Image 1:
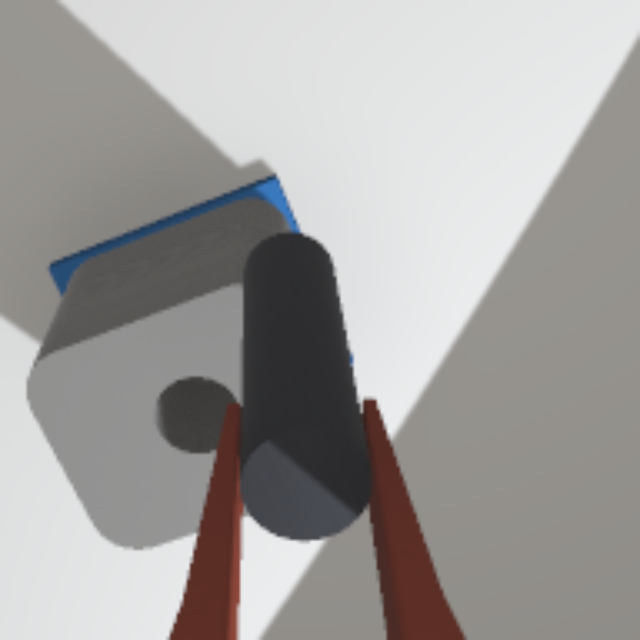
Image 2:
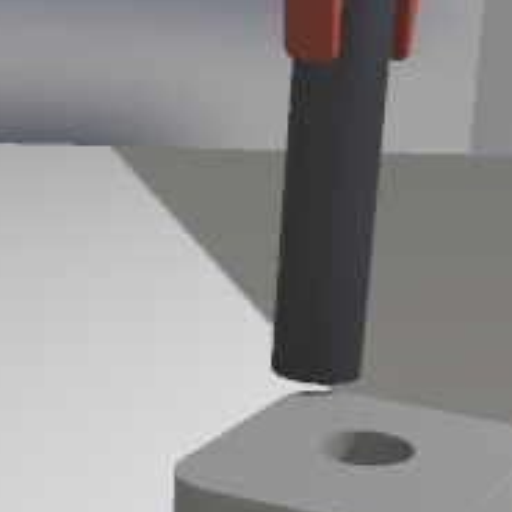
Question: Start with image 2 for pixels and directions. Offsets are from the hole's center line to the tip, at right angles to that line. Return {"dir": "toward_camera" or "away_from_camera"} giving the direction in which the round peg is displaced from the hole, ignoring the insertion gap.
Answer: {"dir": "away_from_camera"}
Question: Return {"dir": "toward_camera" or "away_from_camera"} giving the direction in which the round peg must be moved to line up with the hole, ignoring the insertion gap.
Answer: {"dir": "toward_camera"}
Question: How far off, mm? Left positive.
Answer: 11 mm
